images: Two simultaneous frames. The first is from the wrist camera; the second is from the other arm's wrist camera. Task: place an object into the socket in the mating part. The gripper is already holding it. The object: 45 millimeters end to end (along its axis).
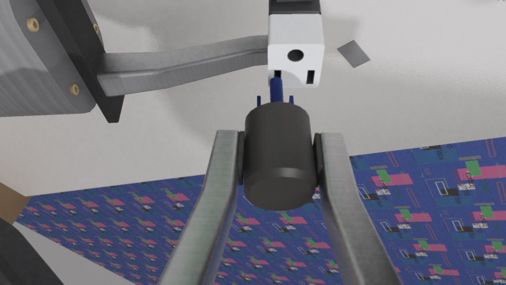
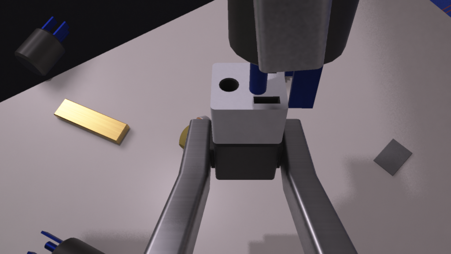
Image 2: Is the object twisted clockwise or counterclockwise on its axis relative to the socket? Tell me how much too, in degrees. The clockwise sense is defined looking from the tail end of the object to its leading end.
2° clockwise

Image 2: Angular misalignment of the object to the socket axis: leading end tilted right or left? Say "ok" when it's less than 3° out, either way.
ok

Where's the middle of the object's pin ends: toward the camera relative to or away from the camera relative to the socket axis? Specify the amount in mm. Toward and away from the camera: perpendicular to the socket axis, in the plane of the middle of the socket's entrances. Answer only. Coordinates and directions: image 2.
6 mm toward

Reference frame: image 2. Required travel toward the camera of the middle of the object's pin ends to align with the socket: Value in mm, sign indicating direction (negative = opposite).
-6
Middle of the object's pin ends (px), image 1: (275, 91)
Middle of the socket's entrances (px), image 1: (294, 67)
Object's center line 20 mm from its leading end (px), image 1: (277, 132)
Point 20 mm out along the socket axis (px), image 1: (296, 108)
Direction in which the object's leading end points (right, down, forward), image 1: [0.00, -0.82, 0.57]
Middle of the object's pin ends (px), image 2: (278, 90)
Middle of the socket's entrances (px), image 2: (248, 84)
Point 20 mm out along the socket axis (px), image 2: (251, 27)
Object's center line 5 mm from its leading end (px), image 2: (280, 76)
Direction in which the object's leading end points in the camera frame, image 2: [0.03, 0.65, 0.76]
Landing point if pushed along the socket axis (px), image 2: (277, 102)
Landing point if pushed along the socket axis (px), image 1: (275, 82)

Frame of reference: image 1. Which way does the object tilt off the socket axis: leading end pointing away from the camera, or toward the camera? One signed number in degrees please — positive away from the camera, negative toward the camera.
+1

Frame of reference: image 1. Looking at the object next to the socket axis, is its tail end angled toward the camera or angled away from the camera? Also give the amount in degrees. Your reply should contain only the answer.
1° toward
